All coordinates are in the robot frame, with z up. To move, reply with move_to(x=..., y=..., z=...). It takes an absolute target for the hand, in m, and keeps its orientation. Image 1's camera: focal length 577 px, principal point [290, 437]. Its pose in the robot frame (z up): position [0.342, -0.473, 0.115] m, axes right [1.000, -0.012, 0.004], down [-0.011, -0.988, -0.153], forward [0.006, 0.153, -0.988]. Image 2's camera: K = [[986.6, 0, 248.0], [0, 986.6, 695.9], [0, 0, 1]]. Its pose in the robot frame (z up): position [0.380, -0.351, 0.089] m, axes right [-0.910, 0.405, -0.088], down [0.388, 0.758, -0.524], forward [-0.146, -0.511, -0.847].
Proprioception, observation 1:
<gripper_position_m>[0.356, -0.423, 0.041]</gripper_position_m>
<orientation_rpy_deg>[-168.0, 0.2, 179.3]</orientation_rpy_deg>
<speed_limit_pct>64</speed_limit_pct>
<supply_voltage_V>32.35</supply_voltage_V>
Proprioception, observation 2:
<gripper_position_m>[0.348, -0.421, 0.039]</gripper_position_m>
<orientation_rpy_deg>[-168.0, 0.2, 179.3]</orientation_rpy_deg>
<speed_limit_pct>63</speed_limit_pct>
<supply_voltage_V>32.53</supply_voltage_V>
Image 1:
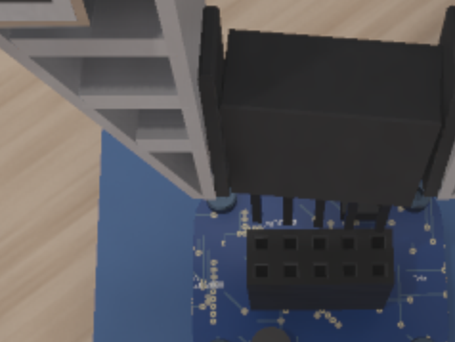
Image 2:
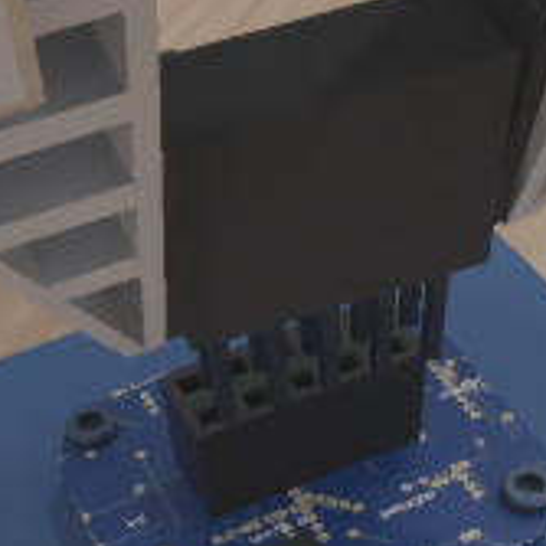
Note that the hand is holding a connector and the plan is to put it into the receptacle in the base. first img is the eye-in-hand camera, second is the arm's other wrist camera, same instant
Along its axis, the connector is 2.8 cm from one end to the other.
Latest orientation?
[-168.0, 0.2, 179.3]
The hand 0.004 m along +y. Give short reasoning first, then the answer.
Now at [0.348, -0.421, 0.039]
Move by [0.000, 0.004, 0.000]
x: 0.348 + 0.000 = 0.348
y: -0.421 + 0.004 = -0.417
z: 0.039 + 0.000 = 0.039
Answer: move_to(x=0.348, y=-0.417, z=0.039)
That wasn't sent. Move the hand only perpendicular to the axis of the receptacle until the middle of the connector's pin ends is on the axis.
move_to(x=0.348, y=-0.427, z=0.039)
